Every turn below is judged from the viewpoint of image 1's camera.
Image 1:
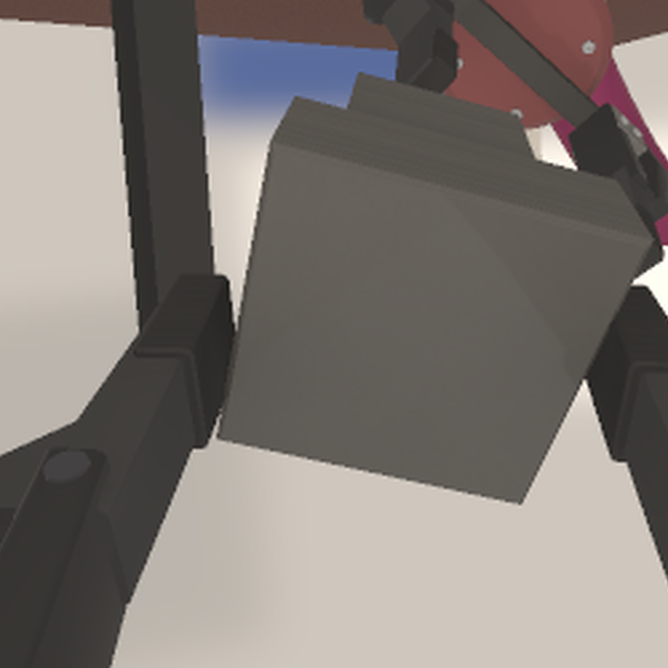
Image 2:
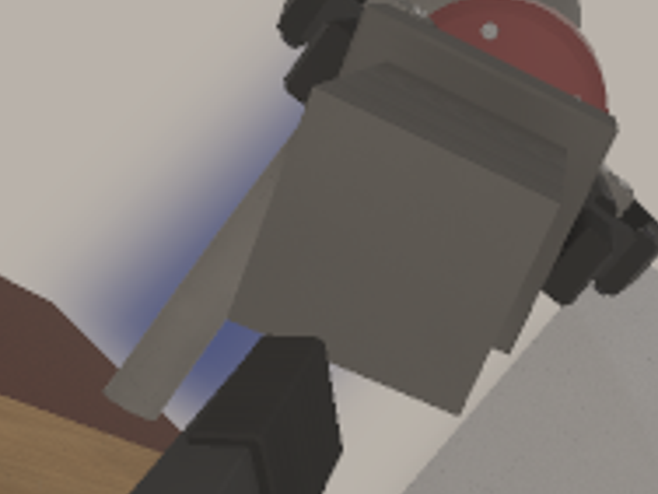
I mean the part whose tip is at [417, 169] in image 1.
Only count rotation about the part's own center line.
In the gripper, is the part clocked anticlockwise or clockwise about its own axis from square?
clockwise

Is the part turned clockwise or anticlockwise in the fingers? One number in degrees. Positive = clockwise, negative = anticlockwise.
+14.1
